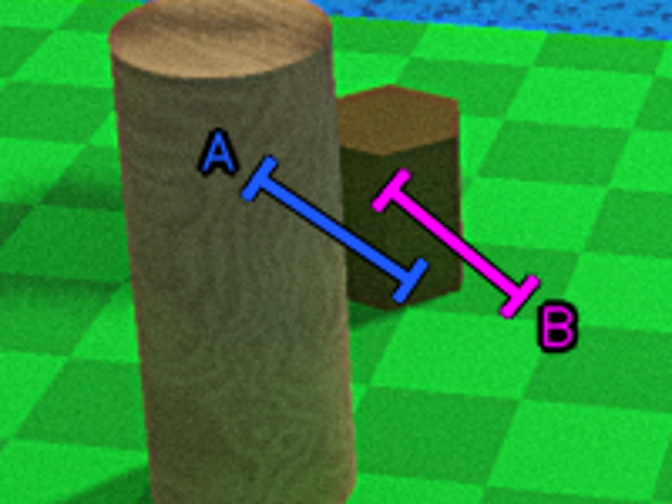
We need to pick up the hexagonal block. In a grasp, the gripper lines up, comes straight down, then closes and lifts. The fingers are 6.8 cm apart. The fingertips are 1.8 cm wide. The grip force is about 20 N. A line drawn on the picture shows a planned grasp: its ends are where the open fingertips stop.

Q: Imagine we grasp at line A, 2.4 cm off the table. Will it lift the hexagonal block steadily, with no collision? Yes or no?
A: No
